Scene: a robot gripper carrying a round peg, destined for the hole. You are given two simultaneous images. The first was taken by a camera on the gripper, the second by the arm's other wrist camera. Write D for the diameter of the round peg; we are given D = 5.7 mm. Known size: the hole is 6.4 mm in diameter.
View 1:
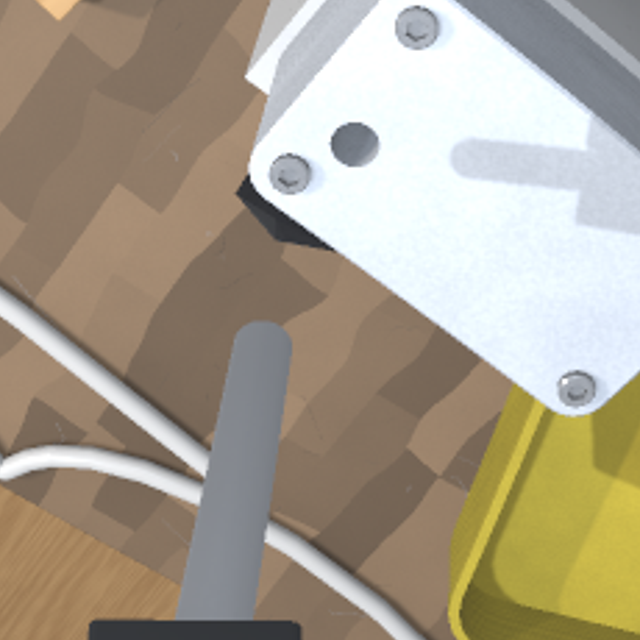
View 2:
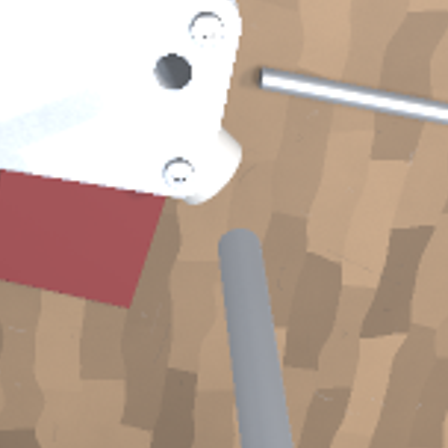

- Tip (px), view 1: (263, 344)
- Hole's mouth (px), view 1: (354, 144)
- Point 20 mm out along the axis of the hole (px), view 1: (345, 213)
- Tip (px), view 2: (239, 244)
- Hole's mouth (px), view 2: (172, 72)
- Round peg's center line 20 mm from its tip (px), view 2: (252, 343)
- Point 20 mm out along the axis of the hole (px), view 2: (179, 131)
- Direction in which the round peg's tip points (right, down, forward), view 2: [-0.14, -0.72, 0.68]
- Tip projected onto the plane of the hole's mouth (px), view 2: (210, 66)
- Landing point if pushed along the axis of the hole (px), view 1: (308, 129)

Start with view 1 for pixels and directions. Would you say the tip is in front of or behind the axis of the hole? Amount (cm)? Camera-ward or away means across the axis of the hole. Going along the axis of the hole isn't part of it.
0.10 cm in front

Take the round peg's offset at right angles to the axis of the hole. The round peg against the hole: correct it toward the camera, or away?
away

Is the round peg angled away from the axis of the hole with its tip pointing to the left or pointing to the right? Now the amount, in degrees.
1° left

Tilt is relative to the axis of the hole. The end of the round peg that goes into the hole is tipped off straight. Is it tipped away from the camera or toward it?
away

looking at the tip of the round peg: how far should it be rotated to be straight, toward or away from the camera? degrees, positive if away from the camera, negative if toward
-2°

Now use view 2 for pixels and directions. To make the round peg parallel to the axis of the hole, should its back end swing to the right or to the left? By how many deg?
1° right

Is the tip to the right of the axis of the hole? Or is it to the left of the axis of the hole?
Right

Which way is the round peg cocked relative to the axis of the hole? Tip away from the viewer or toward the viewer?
Toward

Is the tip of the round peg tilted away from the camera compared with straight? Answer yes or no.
no
